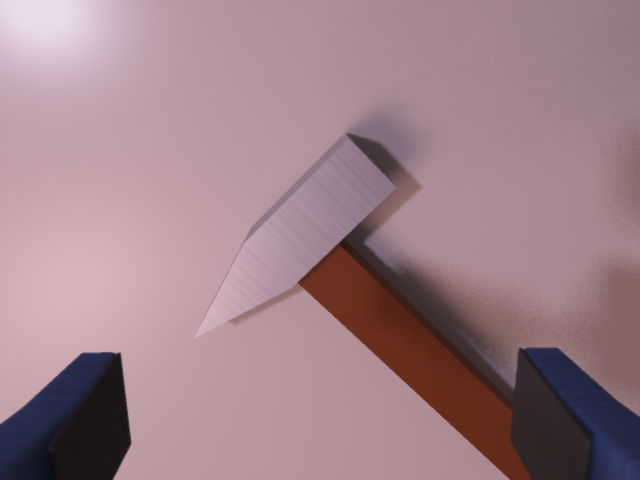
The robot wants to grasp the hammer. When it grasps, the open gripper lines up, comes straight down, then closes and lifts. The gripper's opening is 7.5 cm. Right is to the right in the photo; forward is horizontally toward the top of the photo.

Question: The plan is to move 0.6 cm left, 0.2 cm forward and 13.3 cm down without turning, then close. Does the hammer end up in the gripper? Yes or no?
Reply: Yes

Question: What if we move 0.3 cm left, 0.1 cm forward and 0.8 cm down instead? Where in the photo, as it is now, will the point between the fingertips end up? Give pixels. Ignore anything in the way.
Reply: (306, 370)

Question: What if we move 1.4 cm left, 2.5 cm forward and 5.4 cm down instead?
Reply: (267, 208)

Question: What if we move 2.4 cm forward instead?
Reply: (320, 281)

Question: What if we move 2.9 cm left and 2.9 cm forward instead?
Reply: (159, 256)

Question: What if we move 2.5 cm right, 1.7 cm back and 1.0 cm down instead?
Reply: (433, 439)
